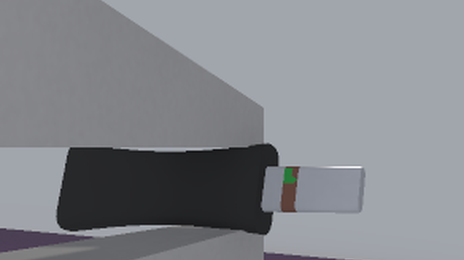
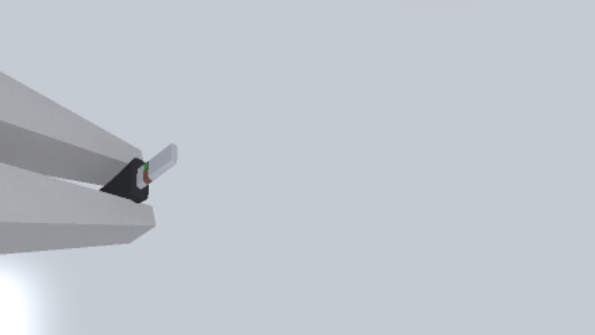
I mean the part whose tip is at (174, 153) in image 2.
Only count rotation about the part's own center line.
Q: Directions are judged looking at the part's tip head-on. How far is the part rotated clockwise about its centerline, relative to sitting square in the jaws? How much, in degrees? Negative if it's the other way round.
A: 16

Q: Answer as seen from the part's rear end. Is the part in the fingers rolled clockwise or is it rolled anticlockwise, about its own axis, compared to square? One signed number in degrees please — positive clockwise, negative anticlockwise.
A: -16

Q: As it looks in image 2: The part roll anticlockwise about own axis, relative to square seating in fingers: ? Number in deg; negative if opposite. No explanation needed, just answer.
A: -16
